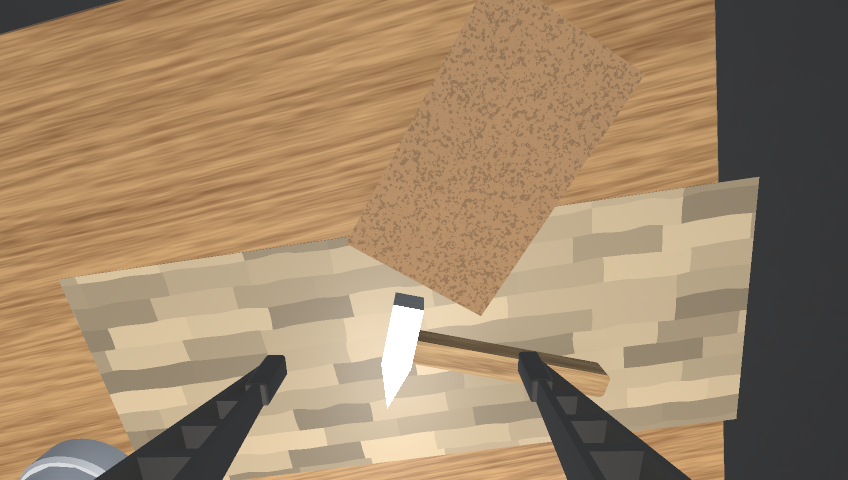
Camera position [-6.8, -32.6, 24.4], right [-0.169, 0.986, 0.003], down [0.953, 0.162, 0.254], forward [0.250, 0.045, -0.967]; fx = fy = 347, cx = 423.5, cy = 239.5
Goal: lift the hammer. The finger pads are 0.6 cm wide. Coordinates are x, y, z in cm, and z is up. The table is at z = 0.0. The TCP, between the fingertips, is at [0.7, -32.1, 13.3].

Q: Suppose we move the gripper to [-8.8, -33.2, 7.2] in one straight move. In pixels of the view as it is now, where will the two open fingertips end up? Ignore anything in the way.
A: [326, 103] and [507, 101]

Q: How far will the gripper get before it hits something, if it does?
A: About 7.6 cm
